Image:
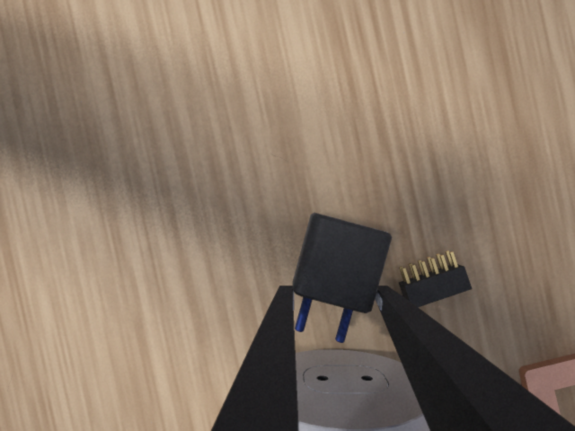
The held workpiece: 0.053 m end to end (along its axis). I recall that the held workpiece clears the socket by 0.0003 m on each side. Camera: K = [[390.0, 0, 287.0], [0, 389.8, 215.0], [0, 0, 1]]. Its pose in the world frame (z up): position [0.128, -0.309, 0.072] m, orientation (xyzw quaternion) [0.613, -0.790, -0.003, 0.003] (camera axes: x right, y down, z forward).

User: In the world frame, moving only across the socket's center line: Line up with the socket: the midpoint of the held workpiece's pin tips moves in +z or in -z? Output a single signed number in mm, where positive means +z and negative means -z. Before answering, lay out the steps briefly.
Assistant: Move right ≈ 11.1 mm, along [-0.25, -0.96, 0.11]
Move away from the camera ≈ -8.9 mm, along [-0.03, -0.11, -0.99]
z: 11.1 × 0.11 + -8.9 × -0.99 = 10.0 mm
Answer: +10.0
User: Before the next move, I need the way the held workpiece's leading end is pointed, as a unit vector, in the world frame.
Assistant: [-0.87, 0.49, -0.03]
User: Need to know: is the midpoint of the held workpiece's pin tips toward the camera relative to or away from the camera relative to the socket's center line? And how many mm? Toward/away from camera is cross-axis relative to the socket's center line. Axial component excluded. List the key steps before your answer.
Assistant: Leading end at (319, 336), socket at (344, 378)
Gap along the axis ≈ 14.9 mm
Pushed straight in, it lands at (319, 368)
Its miss has a component of 8.3 px away from the camera
Scale that way ≈ 0.93 px/mm
Offset = 8.3 / 0.93 = 8.9 mm
Answer: 8.9 mm away
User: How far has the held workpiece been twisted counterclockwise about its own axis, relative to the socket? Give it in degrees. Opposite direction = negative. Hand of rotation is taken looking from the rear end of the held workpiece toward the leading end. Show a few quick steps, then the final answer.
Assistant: Across its leading end, its midline runs from (294, 329) to (343, 342)
Matched to the socket, that would run from (294, 329) to (343, 342)
So it's rolled about 0°
Answer: 0
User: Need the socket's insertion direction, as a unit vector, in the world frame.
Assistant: [-0.97, 0.25, 0.00]
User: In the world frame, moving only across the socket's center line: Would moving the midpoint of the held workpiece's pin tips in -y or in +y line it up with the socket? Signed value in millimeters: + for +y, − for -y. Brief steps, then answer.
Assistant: Move right ≈ 11.1 mm, along [-0.25, -0.96, 0.11]
Move away from the camera ≈ -8.9 mm, along [-0.03, -0.11, -0.99]
y: 11.1 × -0.96 + -8.9 × -0.11 = -9.7 mm
Answer: -9.7
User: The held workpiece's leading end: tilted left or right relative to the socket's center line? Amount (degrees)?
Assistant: 15° left
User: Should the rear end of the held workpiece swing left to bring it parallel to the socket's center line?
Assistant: Yes
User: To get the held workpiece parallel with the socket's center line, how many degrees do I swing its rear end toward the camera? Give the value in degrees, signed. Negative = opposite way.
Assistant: 0
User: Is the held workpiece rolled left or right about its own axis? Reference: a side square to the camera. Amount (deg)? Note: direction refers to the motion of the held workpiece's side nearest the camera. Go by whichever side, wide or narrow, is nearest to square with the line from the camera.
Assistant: 9° right
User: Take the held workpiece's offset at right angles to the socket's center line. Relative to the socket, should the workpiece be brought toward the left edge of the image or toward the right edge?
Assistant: It should be brought toward the right edge.
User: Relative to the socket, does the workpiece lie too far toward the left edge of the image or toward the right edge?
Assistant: It lies too far toward the left edge.
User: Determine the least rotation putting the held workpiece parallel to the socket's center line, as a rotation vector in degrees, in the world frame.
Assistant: [0, 2, 15]
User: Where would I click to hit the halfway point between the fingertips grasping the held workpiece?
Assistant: (332, 289)
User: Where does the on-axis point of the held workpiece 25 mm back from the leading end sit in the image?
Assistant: (333, 283)
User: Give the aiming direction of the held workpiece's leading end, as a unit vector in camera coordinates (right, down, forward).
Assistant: [-0.26, 0.97, 0.04]
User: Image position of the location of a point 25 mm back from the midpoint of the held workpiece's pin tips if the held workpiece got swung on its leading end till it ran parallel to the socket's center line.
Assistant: (319, 280)
